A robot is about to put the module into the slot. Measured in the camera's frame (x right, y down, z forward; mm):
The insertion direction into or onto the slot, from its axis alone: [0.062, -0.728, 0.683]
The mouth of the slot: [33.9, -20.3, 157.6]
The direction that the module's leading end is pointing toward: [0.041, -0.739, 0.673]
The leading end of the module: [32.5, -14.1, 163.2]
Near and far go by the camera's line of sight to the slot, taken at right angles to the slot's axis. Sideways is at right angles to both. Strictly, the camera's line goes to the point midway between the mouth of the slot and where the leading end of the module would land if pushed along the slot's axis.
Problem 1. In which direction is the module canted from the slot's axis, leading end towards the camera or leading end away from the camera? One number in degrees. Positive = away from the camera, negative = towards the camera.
-1.1
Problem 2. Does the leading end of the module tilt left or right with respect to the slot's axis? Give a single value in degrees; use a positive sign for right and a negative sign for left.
-1.0
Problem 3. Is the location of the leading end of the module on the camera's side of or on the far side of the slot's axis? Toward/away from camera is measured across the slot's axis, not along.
far side
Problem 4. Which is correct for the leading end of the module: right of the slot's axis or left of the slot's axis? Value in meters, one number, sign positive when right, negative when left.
-0.0033
